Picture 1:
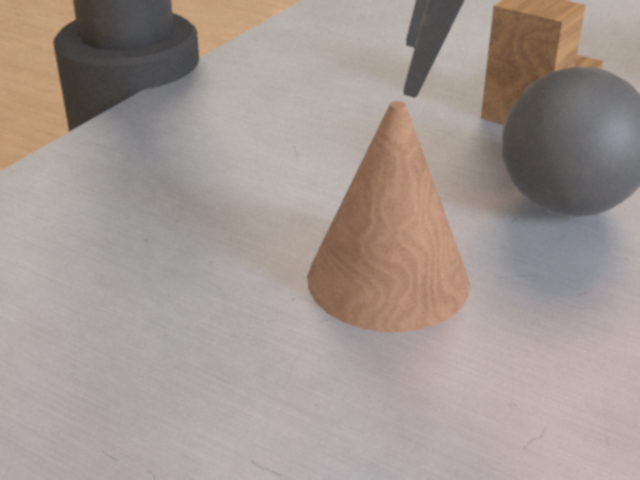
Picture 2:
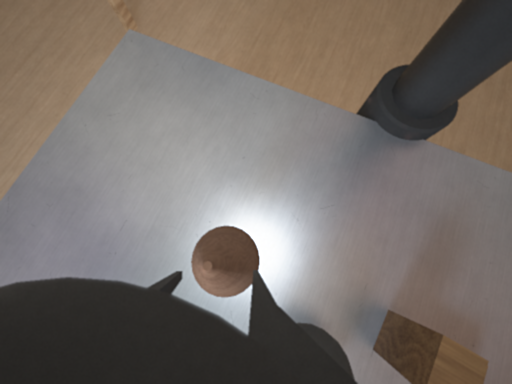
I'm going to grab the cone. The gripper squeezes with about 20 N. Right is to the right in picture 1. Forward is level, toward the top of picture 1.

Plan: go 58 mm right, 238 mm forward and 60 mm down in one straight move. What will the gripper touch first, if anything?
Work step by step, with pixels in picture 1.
Path of the gripper's tip: (410, 69) to (465, 1)
Height above the table: 94 mm to 35 mm
Nothing is in the way.
Answer: Nothing
